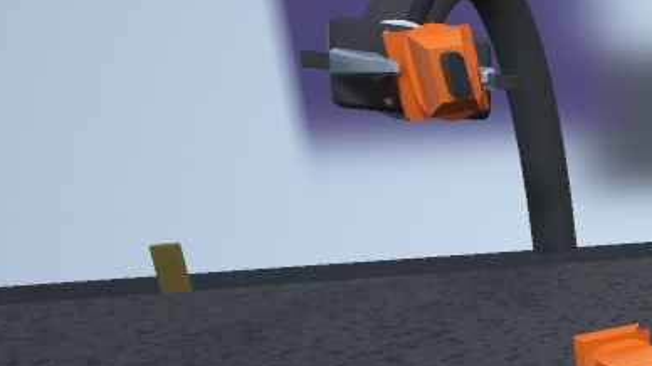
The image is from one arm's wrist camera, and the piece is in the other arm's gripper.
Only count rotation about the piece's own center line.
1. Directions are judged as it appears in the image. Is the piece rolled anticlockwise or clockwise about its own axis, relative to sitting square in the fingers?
anticlockwise

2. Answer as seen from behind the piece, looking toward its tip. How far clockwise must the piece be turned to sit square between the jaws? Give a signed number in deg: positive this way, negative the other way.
-14.8

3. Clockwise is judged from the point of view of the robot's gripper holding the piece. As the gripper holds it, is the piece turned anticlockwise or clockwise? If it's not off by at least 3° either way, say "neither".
clockwise

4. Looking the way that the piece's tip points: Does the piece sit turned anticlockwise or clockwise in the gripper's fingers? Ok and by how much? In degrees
14.8° clockwise
